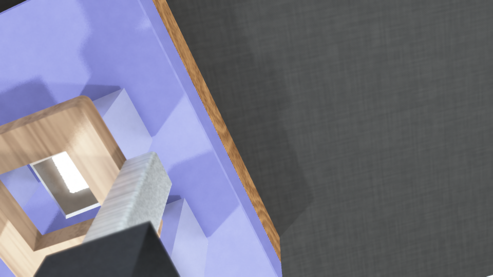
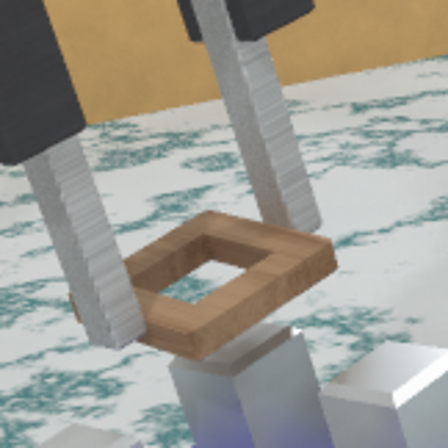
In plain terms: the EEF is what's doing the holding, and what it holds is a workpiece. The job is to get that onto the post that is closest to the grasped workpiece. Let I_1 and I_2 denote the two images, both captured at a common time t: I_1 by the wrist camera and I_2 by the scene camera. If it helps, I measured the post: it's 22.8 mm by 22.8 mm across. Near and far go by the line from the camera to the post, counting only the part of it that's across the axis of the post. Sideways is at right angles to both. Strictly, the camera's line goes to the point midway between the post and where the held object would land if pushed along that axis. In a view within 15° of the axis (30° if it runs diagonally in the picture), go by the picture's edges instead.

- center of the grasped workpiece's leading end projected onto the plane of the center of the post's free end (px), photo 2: (221, 338)
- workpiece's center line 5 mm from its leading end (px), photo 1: (51, 199)
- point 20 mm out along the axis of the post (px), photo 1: (53, 216)
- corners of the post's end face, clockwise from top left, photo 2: (176, 355), (233, 317), (287, 325), (229, 364)
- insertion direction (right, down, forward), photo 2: [0.28, 0.88, 0.39]
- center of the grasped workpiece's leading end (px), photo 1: (56, 188)
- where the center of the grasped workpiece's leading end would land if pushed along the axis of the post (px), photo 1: (70, 169)
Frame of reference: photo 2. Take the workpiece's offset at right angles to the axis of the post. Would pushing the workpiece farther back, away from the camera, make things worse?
Yes
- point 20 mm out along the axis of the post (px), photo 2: (205, 262)
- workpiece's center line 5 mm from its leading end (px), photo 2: (201, 275)
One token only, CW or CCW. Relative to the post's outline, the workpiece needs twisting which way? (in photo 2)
CCW
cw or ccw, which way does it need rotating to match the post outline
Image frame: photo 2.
ccw
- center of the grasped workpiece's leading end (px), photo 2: (206, 294)
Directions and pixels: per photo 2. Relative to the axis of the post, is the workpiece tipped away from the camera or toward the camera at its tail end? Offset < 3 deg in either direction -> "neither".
toward
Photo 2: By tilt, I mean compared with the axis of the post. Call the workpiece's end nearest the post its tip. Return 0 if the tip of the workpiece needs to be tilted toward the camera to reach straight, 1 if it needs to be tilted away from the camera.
0
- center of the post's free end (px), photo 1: (76, 180)
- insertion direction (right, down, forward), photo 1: [0.00, -0.40, 0.92]
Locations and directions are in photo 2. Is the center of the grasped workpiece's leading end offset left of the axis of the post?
yes
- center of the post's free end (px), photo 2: (231, 340)
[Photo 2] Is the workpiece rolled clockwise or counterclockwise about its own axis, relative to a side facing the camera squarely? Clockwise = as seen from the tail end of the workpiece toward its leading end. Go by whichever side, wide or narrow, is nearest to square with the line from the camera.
counterclockwise
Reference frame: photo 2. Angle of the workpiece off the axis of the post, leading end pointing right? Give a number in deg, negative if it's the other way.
-2
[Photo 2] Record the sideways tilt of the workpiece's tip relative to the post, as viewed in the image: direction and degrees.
Left, 2°
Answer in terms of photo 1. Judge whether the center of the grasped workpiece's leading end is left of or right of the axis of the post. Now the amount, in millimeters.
3.2 mm left
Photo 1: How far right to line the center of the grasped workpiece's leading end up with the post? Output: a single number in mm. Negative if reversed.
3.2
